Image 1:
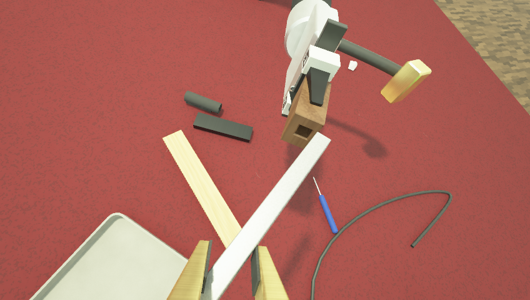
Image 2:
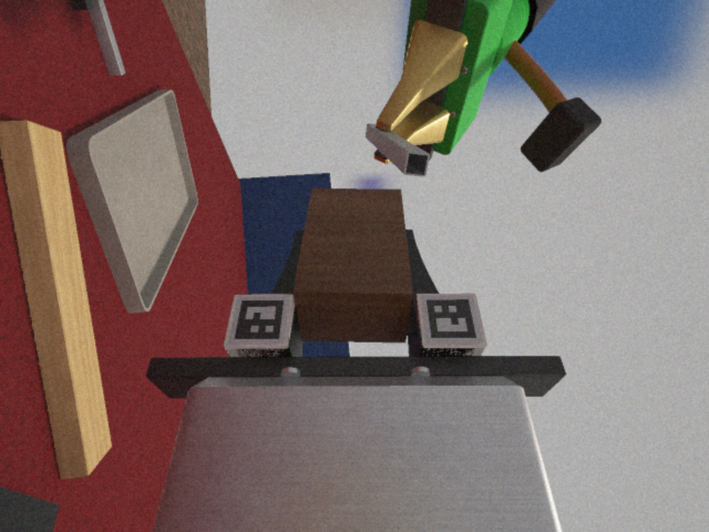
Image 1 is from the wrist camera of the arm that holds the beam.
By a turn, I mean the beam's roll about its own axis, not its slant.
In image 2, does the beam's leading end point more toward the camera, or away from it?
Toward
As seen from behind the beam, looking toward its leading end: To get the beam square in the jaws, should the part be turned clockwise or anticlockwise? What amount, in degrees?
11° clockwise
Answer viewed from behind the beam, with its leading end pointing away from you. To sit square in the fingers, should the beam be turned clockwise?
Yes
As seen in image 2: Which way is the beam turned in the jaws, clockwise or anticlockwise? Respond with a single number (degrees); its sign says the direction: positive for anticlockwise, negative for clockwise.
-11
